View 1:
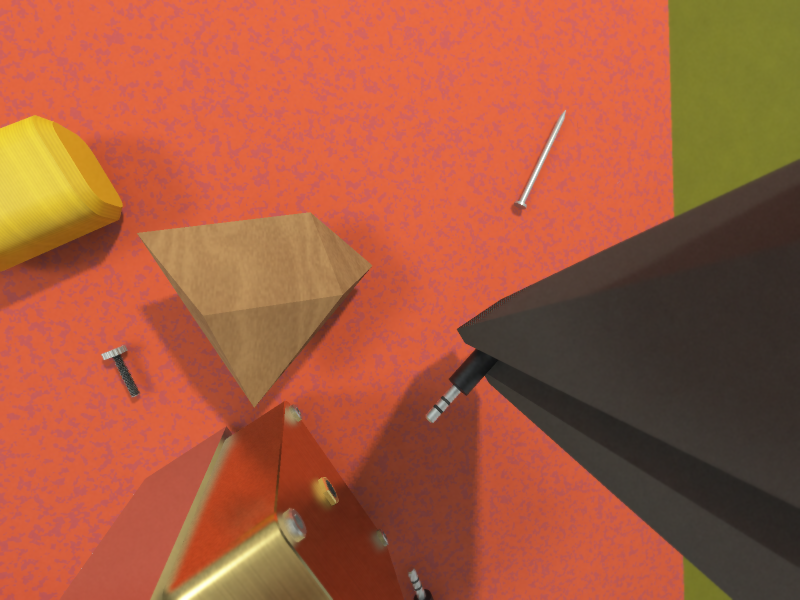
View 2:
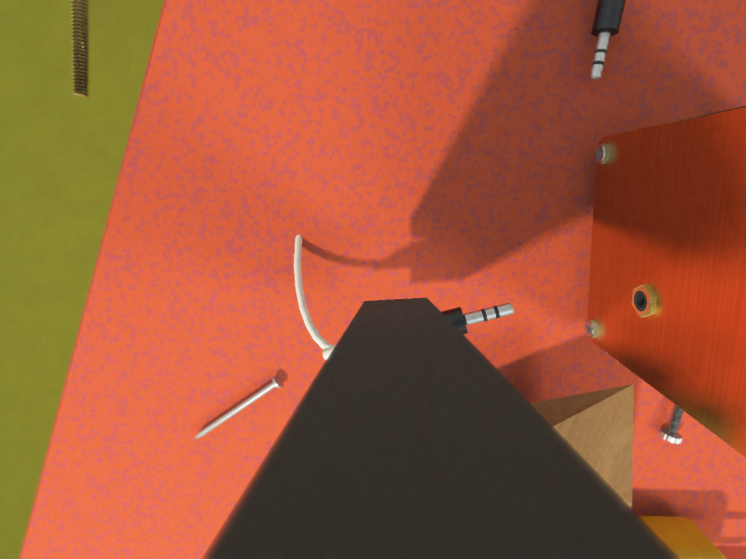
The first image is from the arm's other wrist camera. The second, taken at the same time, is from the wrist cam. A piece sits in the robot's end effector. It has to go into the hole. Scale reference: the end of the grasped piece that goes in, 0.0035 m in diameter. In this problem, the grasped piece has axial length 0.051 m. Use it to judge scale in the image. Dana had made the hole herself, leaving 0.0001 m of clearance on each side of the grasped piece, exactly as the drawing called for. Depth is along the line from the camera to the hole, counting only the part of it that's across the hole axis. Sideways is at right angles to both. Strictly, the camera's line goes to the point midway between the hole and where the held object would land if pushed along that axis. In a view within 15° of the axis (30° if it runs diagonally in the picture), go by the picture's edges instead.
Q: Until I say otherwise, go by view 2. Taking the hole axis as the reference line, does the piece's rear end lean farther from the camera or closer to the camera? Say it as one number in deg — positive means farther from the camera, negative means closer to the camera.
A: +7

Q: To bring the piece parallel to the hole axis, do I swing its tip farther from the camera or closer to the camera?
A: Farther

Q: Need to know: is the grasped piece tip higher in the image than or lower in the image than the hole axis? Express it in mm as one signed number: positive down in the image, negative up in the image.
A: 0.0

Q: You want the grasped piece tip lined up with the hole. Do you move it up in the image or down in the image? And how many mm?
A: 0.0 mm

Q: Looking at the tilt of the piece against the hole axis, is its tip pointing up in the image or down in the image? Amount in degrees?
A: 11° up
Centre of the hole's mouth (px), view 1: [331, 488]
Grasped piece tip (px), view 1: [428, 420]
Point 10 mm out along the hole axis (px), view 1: [359, 469]
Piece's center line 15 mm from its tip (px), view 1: [459, 384]
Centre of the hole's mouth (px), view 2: [640, 301]
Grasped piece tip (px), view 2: [512, 307]
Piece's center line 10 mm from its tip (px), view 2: [477, 316]
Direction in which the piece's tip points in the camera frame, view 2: [0.96, -0.26, -0.12]
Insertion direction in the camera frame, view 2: [1.00, -0.06, -0.03]
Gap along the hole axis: 35.6 mm
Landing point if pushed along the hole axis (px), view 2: [640, 301]
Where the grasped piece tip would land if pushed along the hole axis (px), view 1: [331, 488]
